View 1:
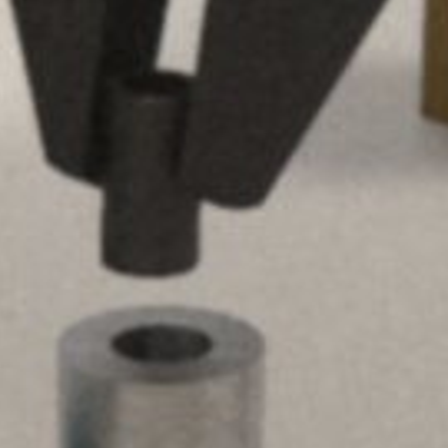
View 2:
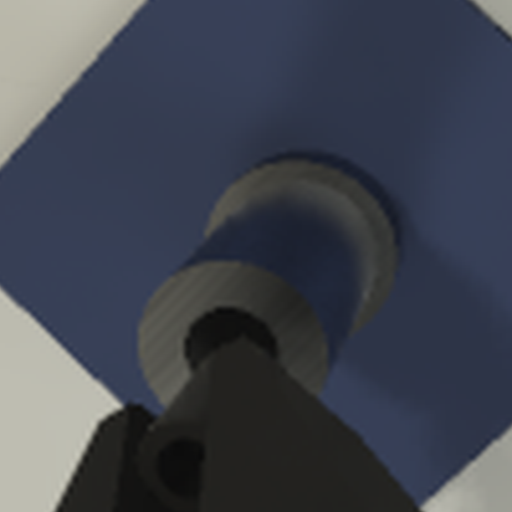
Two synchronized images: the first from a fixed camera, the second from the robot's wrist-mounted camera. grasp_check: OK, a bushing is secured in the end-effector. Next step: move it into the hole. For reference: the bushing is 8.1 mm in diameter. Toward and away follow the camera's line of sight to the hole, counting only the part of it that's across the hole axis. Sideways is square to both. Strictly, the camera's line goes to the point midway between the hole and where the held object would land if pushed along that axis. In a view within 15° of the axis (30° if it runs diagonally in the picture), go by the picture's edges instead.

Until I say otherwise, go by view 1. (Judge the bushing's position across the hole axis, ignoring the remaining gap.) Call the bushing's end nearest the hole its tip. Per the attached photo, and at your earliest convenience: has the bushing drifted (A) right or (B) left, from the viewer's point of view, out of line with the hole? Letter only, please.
B
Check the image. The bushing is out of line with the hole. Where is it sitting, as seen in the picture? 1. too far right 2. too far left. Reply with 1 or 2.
2
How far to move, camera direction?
3 mm toward the camera.
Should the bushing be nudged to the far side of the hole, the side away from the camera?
No
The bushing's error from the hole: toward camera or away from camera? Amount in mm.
Away from camera, 3 mm.
